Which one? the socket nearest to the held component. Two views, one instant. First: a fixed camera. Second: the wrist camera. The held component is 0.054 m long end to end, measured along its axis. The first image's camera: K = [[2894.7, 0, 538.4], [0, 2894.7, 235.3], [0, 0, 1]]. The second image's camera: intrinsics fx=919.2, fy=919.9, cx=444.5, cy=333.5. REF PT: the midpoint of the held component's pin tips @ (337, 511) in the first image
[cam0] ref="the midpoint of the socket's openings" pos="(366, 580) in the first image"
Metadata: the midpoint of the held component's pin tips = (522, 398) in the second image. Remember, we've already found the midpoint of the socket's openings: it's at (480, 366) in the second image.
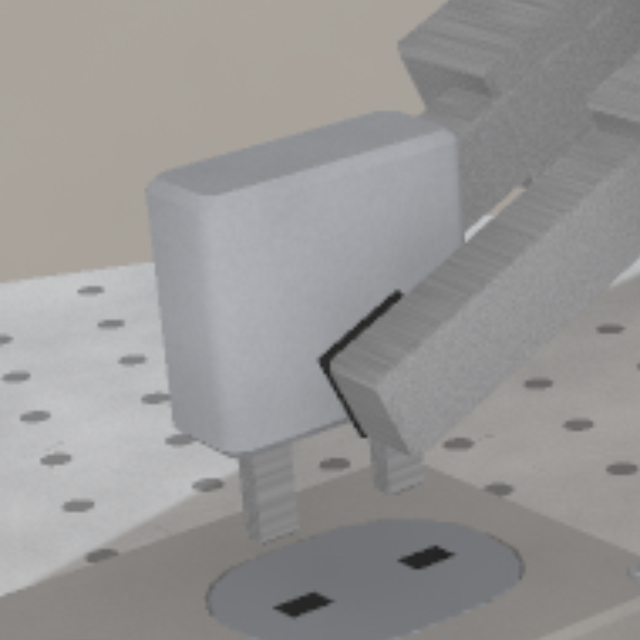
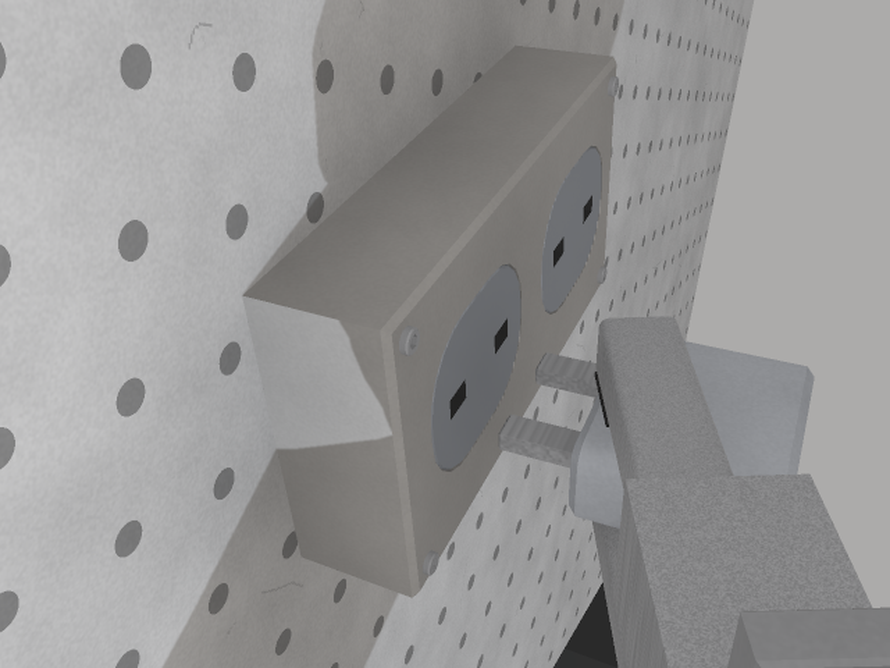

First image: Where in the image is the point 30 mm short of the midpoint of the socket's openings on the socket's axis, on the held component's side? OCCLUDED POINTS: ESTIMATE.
(353, 383)
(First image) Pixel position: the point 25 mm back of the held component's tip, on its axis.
(321, 347)
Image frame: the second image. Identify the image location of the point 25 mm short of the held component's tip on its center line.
(642, 427)
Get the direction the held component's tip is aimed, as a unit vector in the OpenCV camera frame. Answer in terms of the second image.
[-0.92, -0.20, 0.35]
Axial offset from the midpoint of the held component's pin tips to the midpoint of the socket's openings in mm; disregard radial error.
9.1 mm
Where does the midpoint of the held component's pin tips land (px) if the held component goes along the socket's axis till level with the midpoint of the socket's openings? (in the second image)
(481, 387)
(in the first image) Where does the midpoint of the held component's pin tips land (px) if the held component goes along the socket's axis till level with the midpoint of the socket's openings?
(341, 569)
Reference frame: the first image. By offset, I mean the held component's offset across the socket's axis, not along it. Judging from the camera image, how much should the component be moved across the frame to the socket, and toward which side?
3.4 mm toward the right
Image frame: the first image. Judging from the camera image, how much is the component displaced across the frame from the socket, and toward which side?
3.4 mm toward the left
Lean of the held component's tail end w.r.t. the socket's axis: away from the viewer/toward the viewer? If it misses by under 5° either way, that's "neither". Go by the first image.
neither
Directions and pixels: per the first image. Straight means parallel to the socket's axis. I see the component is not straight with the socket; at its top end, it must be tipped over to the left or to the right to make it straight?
It must be tipped to the right.
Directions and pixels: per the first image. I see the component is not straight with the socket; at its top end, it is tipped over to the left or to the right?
It is tipped to the left.
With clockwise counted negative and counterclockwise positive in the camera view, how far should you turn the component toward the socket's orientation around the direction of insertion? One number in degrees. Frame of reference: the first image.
+2°
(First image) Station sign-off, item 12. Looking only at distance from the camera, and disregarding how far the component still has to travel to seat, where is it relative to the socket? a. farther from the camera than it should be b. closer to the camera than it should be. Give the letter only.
a
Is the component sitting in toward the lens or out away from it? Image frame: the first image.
out
